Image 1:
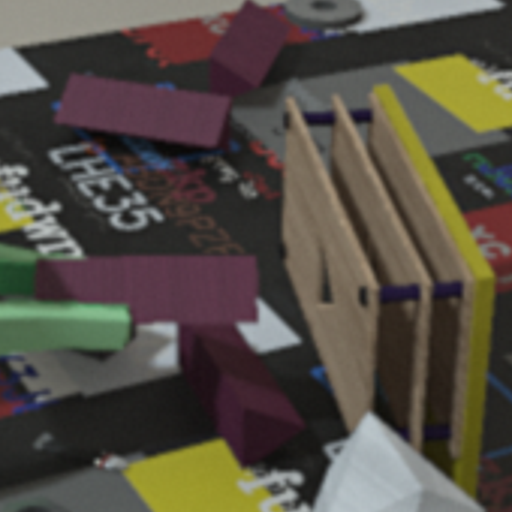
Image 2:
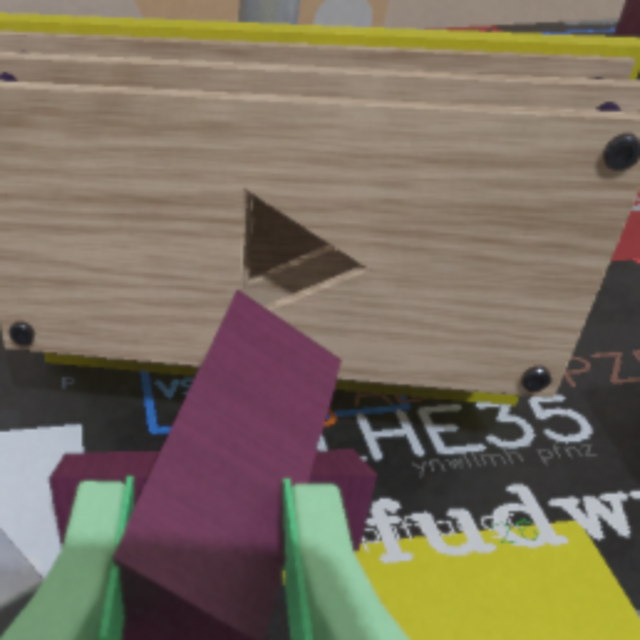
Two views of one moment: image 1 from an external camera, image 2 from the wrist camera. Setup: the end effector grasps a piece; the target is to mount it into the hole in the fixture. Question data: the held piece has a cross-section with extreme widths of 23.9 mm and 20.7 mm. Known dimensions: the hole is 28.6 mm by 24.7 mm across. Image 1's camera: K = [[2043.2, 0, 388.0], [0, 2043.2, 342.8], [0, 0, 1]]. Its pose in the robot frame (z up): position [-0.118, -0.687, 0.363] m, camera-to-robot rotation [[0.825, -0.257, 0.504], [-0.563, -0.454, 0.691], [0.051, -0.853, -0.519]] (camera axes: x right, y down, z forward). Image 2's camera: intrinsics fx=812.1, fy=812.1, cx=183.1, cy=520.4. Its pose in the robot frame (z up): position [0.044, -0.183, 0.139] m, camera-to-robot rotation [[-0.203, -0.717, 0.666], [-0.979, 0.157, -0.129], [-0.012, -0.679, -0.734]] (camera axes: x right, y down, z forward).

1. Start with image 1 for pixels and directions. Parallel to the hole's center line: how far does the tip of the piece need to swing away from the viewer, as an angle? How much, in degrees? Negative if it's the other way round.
6.3

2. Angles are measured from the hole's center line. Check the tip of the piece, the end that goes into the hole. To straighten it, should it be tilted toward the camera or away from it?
Away from it

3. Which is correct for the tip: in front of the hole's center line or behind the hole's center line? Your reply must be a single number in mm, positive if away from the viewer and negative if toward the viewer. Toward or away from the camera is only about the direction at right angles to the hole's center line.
3.5

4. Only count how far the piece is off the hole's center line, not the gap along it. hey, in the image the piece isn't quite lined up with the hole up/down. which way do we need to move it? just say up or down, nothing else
up

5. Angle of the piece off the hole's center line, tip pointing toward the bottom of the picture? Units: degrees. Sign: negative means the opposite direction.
3.5

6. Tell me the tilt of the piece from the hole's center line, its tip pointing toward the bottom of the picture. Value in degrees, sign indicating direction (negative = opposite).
3.5
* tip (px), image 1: (256, 300)
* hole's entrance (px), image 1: (322, 278)
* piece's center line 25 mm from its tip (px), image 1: (174, 301)
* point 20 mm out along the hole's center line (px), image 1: (258, 282)
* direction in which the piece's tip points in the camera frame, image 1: [0.99, -0.01, 0.11]
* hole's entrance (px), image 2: (283, 263)
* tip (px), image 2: (270, 348)
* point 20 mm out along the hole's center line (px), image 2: (274, 318)
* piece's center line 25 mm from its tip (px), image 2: (238, 431)
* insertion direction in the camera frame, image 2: [0.16, -0.73, 0.67]
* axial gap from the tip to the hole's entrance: 20.5 mm
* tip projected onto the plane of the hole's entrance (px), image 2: (279, 291)
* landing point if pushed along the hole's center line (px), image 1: (322, 295)

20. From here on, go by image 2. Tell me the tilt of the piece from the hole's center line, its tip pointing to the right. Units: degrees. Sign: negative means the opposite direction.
7.2
